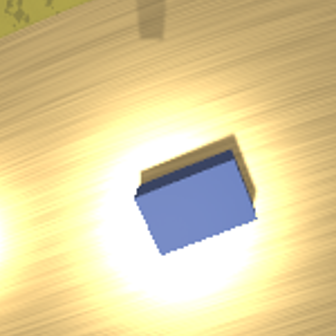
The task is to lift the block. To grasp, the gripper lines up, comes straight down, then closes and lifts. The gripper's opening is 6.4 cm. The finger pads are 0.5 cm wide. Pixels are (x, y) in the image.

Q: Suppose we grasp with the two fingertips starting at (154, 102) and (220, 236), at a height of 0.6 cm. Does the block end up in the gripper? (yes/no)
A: yes
